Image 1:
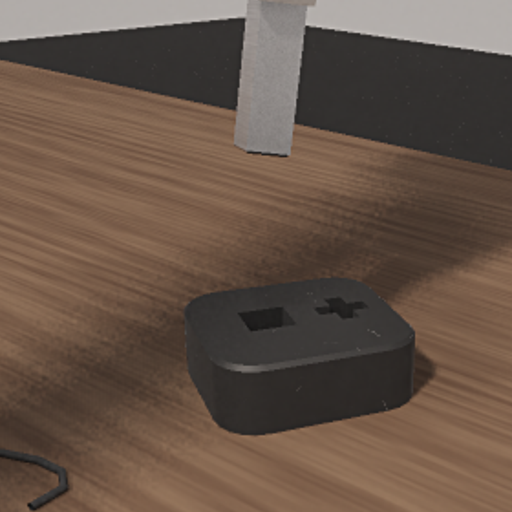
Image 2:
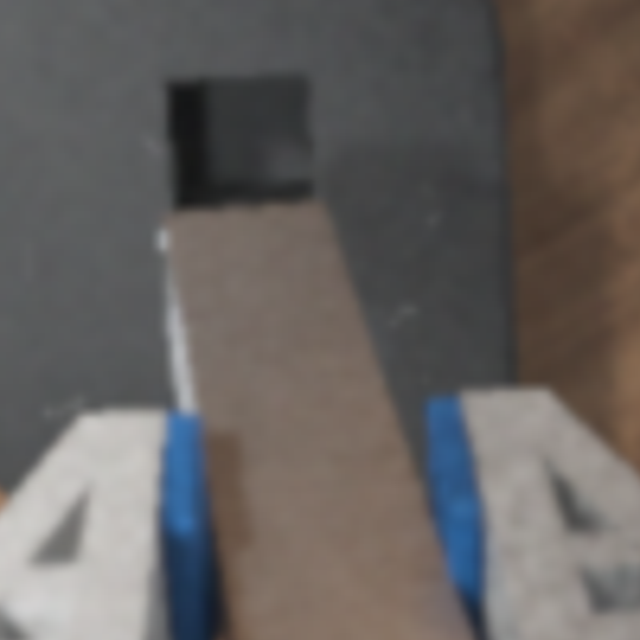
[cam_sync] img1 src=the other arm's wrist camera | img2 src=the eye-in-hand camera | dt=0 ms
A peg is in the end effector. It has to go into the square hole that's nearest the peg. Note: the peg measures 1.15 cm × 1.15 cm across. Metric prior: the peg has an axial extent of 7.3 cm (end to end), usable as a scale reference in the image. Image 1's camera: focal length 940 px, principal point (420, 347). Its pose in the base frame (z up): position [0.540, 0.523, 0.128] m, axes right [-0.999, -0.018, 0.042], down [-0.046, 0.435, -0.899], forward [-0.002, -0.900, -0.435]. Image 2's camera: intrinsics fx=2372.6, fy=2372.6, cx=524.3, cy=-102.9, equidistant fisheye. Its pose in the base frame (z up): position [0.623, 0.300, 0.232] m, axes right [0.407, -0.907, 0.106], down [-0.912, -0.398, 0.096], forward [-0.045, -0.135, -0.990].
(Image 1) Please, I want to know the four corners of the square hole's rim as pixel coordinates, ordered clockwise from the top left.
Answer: (237, 312), (282, 306), (297, 324), (250, 331)
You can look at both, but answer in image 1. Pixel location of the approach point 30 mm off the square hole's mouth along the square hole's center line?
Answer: (263, 214)
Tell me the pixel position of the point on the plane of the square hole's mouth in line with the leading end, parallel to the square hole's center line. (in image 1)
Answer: (266, 317)
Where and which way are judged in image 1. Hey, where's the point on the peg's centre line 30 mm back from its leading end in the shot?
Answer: (274, 30)
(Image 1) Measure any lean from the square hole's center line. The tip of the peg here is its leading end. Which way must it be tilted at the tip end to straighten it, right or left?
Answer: right
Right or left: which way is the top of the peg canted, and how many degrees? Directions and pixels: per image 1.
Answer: Right, 8 degrees
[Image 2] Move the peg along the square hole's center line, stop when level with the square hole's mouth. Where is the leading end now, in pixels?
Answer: (251, 148)
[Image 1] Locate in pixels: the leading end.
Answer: (261, 152)
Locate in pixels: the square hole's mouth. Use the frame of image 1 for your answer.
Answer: (266, 318)
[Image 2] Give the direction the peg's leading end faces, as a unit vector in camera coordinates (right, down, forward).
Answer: [-0.20, -0.26, 0.94]
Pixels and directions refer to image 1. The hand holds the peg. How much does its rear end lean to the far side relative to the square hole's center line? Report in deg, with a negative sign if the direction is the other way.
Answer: 8
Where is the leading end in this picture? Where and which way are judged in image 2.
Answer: (246, 277)
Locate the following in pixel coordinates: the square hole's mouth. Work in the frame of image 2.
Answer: (240, 147)
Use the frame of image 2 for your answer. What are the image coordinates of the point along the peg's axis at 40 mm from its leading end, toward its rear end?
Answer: (315, 562)
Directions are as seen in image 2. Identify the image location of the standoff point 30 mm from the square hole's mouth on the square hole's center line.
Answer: (235, 223)
